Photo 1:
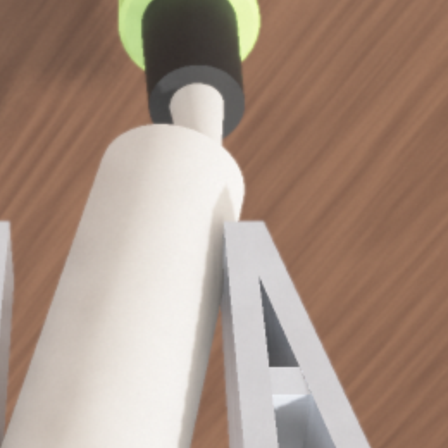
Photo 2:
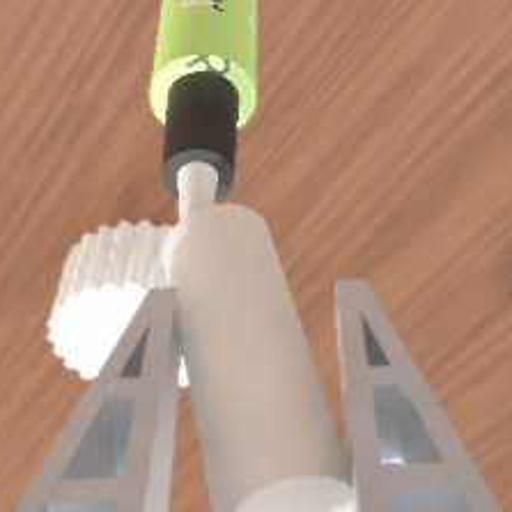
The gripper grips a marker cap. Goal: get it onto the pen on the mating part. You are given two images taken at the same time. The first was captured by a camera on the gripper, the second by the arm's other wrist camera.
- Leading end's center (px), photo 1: (172, 179)
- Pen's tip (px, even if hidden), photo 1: (202, 169)
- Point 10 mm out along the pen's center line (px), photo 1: (209, 241)
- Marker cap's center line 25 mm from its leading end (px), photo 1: (108, 406)
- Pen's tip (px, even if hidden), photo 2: (193, 236)
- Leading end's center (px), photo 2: (216, 246)
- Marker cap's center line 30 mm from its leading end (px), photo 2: (275, 463)
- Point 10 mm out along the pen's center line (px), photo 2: (189, 305)
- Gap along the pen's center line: 1.6 mm
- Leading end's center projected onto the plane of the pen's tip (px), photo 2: (217, 236)
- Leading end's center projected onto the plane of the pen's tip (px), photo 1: (171, 168)
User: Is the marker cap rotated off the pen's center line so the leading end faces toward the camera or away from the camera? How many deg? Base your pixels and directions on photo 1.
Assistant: Toward, 4 deg
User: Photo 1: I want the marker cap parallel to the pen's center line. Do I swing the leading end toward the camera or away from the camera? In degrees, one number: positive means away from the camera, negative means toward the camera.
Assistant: 4
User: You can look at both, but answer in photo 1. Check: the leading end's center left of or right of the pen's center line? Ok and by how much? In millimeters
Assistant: Left, 2.7 mm
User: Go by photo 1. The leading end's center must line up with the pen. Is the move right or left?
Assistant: Right
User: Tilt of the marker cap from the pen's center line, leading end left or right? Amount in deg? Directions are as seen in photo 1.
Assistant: Right, 13 deg
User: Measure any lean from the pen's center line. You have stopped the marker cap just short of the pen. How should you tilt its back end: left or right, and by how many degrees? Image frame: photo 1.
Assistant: Right, 13°
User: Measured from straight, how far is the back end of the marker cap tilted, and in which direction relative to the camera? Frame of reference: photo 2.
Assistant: 7°, toward the camera
